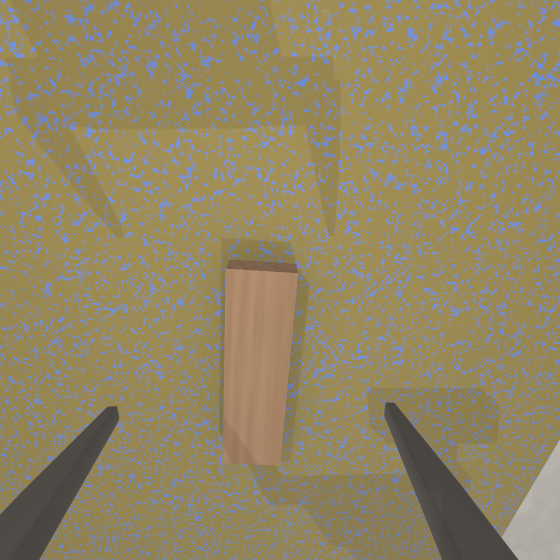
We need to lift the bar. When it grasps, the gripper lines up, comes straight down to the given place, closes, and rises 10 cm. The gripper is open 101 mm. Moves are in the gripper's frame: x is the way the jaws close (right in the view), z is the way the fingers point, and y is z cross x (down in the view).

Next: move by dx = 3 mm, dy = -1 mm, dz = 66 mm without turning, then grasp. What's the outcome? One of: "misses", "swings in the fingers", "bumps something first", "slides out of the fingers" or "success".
success
